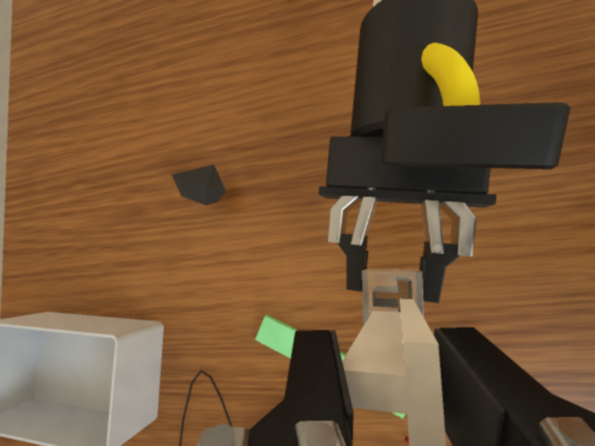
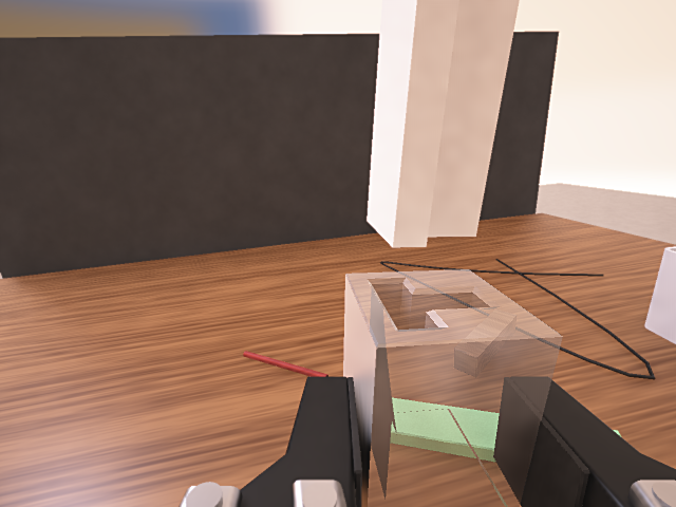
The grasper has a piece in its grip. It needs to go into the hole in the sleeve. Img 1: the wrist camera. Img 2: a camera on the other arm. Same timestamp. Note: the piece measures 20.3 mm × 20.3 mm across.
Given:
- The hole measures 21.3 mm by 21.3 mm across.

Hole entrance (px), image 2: (434, 298)
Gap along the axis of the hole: 11.9 mm
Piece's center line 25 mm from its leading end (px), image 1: (392, 327)
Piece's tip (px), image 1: (393, 319)
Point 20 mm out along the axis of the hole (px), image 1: (392, 305)

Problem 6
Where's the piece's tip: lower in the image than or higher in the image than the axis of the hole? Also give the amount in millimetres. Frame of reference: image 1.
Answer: 8.1 mm lower

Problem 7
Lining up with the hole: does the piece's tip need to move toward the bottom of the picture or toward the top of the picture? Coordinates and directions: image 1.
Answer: Up
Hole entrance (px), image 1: (392, 300)
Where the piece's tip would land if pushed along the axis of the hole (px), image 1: (393, 315)

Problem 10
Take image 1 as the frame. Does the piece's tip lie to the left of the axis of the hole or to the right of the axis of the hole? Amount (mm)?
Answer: 0.3 mm right
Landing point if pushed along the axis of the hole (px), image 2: (418, 282)

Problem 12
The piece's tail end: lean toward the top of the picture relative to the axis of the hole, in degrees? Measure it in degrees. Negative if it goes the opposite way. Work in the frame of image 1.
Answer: 1.7

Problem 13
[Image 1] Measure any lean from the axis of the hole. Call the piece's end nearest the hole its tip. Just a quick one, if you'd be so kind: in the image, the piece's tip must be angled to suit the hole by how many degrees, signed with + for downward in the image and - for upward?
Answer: -1.7°
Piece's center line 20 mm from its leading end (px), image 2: (436, 134)
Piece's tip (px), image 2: (423, 232)
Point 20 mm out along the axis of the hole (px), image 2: (445, 200)
